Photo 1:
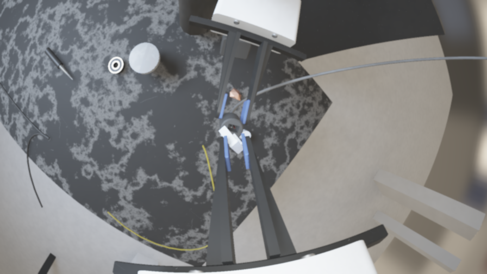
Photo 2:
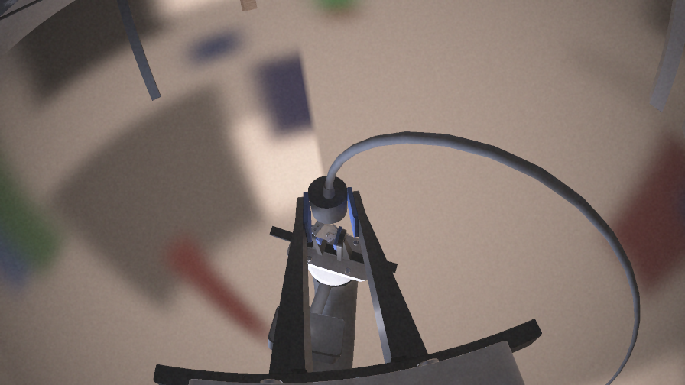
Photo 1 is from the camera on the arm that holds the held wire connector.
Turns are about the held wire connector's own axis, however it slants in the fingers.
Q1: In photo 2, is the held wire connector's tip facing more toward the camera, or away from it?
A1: Toward
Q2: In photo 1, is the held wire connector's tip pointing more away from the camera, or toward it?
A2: Away
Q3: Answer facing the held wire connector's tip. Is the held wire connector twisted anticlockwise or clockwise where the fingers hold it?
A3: Clockwise
